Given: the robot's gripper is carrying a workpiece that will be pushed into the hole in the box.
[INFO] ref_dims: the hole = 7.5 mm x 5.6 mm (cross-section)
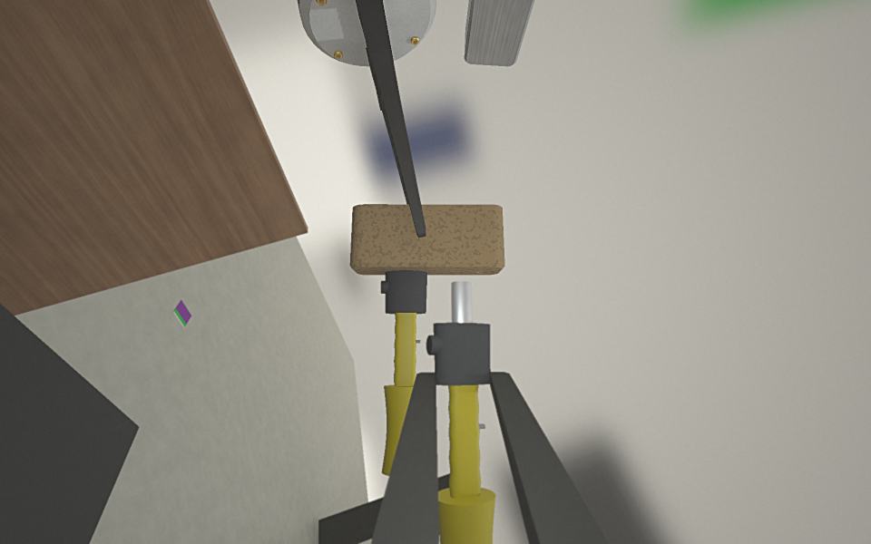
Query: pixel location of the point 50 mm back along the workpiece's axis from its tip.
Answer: (464, 448)

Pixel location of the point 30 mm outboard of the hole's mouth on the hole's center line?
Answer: (487, 339)

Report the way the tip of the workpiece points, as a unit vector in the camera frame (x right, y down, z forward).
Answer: [0.00, -0.98, 0.21]

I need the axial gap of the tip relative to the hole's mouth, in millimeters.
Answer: 14 mm

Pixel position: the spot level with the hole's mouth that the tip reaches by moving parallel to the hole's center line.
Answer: (460, 241)

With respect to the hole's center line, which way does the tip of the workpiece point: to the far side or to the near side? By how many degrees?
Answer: 0°

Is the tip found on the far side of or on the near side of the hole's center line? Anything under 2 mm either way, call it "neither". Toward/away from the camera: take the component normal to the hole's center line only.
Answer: near side

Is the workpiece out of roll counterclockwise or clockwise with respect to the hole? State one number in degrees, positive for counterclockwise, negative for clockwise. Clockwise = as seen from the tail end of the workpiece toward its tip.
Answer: -19

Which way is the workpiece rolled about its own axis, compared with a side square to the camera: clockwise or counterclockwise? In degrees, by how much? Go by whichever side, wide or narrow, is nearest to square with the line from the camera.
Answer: clockwise, 24°
